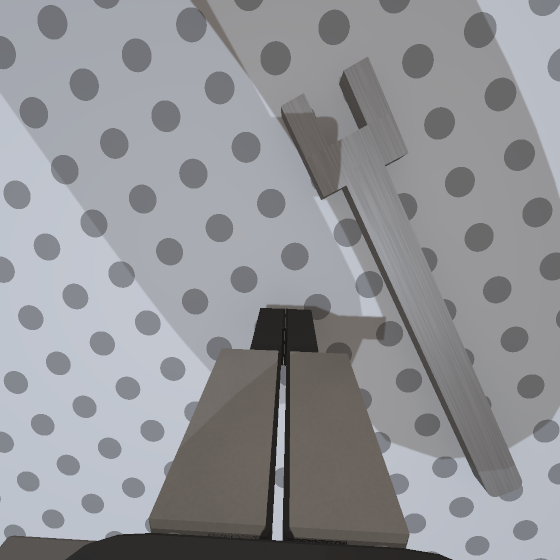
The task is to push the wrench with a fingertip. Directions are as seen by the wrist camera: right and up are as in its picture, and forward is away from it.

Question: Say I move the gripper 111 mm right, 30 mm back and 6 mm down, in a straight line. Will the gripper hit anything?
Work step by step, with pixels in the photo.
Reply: Path of the gripper's tip: (285, 325) to (537, 350)
Height above the table: 5 mm to 32 mm
Nothing is in the way.
Answer: No
